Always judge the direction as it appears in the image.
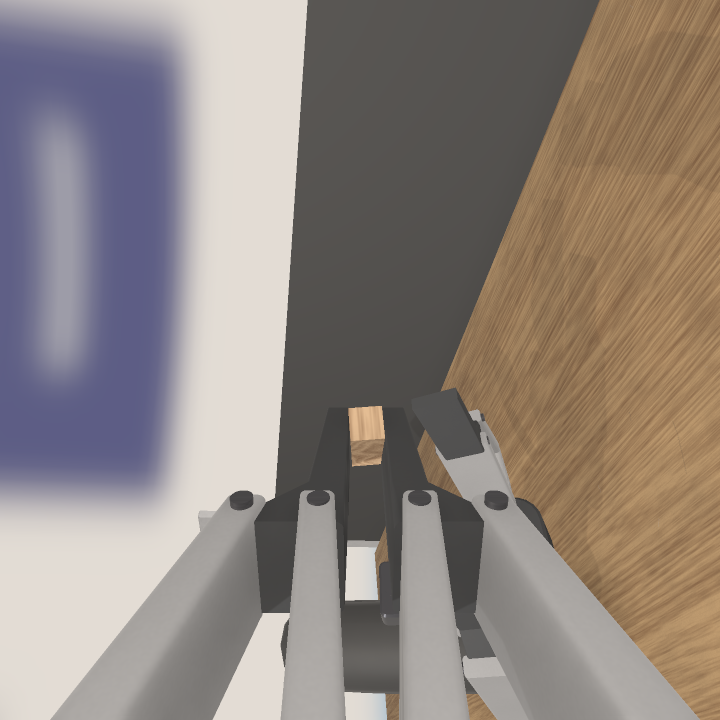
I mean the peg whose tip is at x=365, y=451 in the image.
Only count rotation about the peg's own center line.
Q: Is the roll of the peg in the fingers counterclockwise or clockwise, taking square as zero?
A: Counterclockwise
